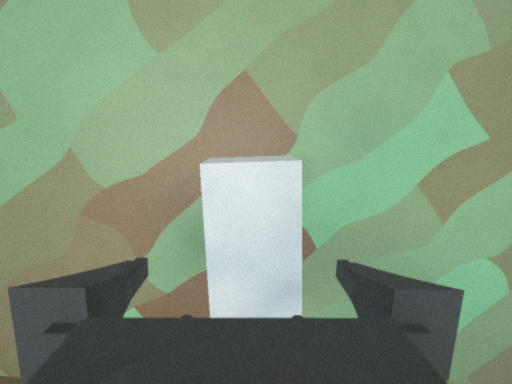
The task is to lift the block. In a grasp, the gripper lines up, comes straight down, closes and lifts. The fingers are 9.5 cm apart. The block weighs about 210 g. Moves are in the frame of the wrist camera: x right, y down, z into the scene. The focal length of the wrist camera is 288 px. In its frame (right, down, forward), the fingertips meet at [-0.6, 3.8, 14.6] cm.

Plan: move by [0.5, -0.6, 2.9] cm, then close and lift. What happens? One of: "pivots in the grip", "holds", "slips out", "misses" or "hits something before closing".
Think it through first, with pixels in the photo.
Open fingertips: [174, 244] and [330, 246]
Their height above the table: 3.0 cm
Way in: clear.
The fingers overlap it by 1.2 cm from their tips.
Width at the pads: 5.4 cm
Once gripped, the pads press on it head-on.
Weight: about 210 g
Center of mass: [253, 238], 0.1 cm horizontally from the middle of where it's gripped
The pads can hold that.
Answer: holds
